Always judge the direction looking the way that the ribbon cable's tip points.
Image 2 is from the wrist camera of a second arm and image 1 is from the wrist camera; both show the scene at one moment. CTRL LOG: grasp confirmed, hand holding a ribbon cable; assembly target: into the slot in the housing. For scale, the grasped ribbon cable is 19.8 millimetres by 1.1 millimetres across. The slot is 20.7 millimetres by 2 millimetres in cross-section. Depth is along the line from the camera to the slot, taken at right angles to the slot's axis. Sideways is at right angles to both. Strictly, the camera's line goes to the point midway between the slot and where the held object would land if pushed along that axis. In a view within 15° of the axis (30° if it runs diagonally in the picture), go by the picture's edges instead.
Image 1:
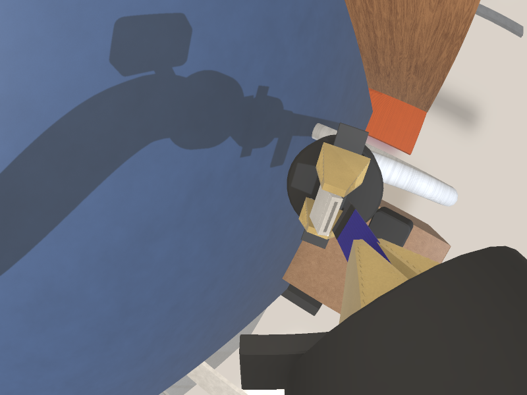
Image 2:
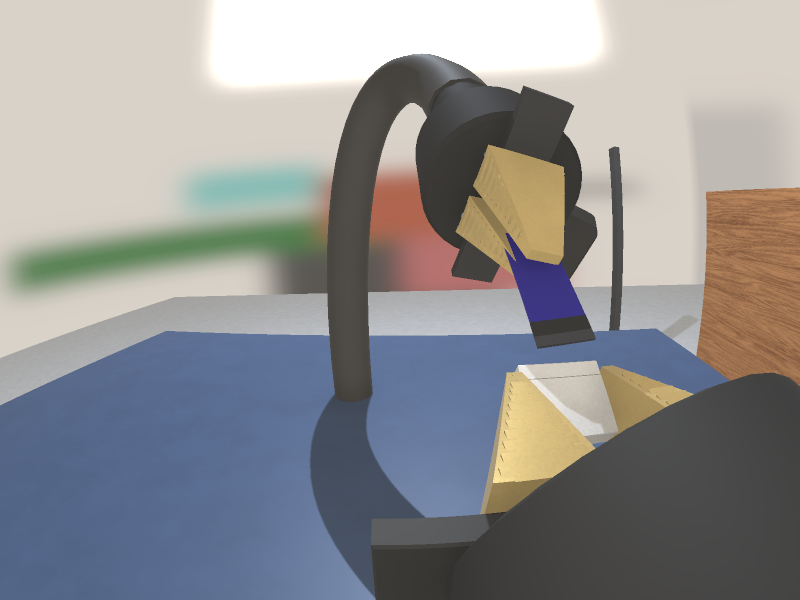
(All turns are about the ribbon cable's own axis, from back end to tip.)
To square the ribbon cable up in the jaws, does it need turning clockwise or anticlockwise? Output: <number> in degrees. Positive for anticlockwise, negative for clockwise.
21
